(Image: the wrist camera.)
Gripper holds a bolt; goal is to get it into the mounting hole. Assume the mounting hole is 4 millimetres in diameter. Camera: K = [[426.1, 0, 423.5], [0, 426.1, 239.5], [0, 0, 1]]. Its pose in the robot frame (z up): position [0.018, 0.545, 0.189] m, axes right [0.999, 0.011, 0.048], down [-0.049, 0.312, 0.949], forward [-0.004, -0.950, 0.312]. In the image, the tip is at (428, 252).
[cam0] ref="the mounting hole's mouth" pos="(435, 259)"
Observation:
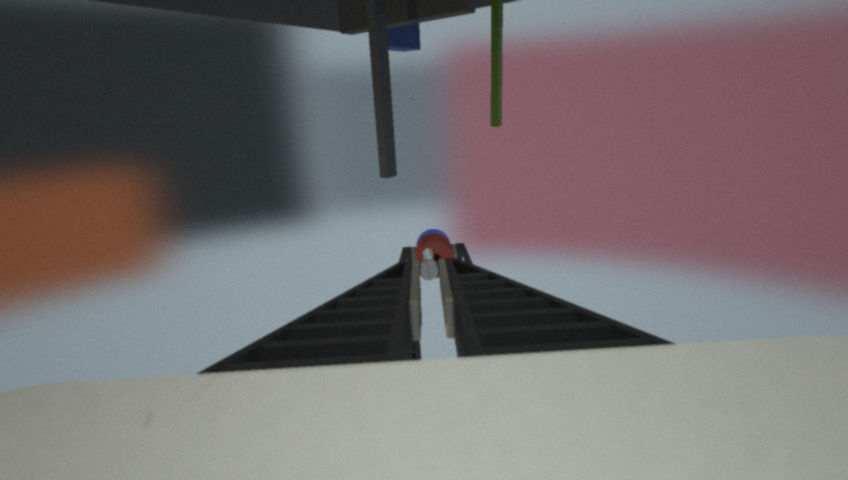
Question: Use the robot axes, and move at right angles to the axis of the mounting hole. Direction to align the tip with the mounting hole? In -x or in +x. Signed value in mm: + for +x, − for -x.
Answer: 2.4

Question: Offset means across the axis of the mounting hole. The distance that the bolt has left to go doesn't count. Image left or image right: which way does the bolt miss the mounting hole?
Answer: Image left

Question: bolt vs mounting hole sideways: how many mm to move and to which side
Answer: 2.7 mm, right

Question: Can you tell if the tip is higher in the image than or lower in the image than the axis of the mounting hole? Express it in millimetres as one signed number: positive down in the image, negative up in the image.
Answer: -5.2

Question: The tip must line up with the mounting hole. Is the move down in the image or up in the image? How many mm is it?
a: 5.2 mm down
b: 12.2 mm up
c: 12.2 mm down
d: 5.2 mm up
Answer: a

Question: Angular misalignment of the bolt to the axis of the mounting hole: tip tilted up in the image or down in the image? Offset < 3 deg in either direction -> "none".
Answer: none

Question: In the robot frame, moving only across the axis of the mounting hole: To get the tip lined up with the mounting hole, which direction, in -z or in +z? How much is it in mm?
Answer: +z, 5.3 mm

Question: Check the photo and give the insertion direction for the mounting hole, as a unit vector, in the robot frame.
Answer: [0.00, -1.00, 0.10]

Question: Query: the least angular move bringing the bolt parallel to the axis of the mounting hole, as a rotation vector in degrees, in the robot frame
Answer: [0, 0, 0]
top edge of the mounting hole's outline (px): (435, 254)
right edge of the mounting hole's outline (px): (440, 259)
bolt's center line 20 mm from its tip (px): (429, 269)
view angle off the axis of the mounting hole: 15 deg
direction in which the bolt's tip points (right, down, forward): [-0.01, -0.22, 0.98]
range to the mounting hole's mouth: 15.2 cm
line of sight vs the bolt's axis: 14 deg
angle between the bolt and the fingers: 0 deg
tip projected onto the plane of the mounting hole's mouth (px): (427, 245)
